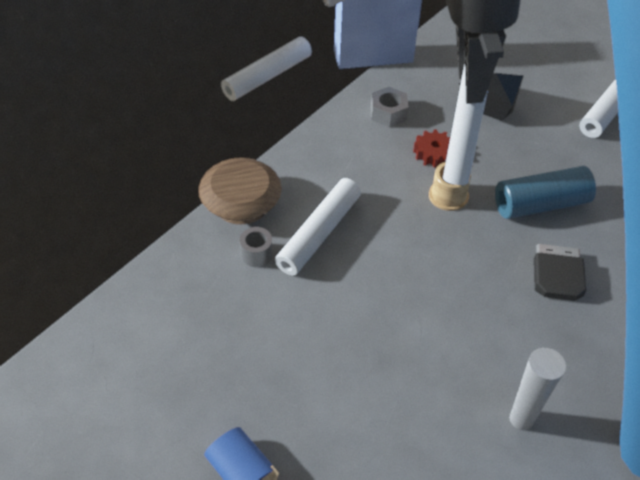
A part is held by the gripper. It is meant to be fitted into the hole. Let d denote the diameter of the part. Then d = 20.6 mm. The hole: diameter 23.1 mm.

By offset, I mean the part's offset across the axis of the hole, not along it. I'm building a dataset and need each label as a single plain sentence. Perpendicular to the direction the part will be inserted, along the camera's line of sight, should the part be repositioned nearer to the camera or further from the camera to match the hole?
It should be repositioned further from the camera.
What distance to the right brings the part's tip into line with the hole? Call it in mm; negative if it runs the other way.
-3
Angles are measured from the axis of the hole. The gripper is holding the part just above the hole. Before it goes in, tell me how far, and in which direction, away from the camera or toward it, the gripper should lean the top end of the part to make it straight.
21.9 degrees, toward the camera
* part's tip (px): (456, 179)
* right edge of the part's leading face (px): (468, 181)
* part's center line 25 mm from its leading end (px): (461, 150)
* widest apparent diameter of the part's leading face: 26 px
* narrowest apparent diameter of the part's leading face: 10 px
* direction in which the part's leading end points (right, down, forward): [-0.10, 0.87, 0.49]
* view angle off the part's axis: 66.6°
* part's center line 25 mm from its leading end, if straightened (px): (460, 157)
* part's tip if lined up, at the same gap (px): (454, 170)
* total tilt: 22.0°
